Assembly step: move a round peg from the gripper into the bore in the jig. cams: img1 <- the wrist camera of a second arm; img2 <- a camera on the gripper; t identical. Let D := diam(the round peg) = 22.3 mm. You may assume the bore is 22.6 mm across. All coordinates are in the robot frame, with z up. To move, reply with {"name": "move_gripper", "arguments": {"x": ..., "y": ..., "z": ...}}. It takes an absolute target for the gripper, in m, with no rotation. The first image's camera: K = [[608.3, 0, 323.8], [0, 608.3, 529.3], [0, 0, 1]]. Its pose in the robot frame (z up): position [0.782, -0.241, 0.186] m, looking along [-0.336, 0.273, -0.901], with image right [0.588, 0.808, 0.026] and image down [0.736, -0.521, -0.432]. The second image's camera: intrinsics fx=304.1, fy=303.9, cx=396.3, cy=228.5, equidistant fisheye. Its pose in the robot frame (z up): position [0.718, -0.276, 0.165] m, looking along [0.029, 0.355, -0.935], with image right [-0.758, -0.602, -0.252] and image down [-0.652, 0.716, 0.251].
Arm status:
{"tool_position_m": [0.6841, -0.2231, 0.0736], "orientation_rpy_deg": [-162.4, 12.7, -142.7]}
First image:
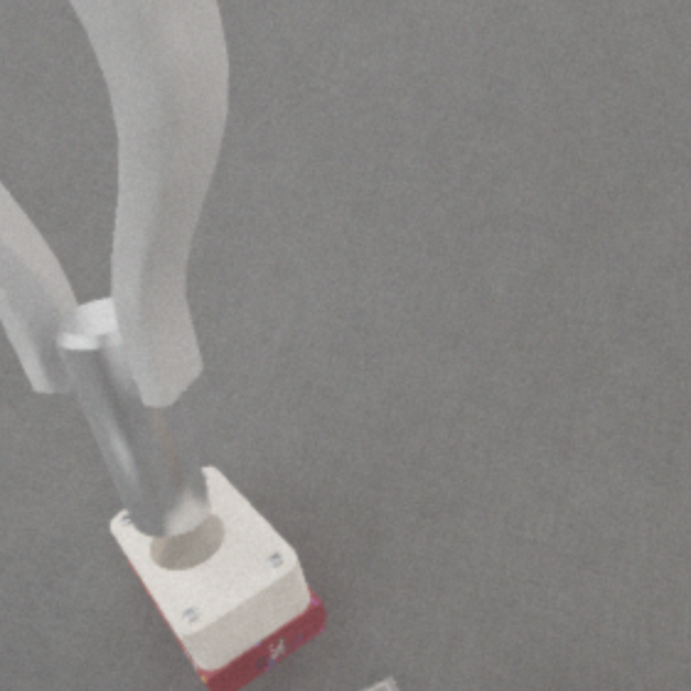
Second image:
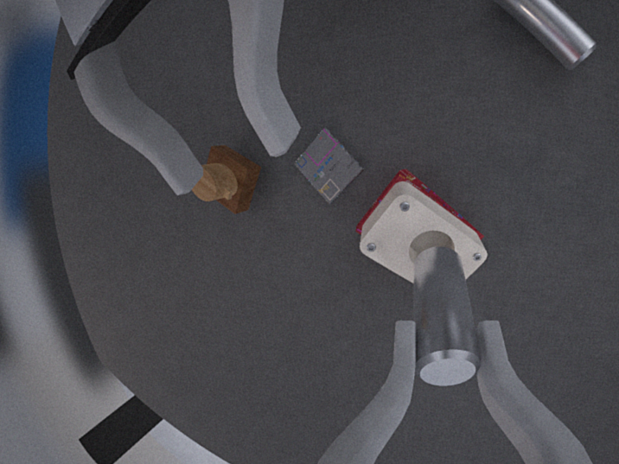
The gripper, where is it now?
[0.6841, -0.2231, 0.0736]

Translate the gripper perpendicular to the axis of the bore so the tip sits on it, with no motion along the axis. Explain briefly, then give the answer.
Now at [0.6841, -0.2231, 0.0736]
Move by [0.0019, 0.0000, 0.0007]
x: 0.6841 + 0.0019 = 0.6860
y: -0.2231 + 0.0000 = -0.2231
z: 0.0736 + 0.0007 = 0.0743
Answer: {"name": "move_gripper", "arguments": {"x": 0.6860, "y": -0.2231, "z": 0.0743}}
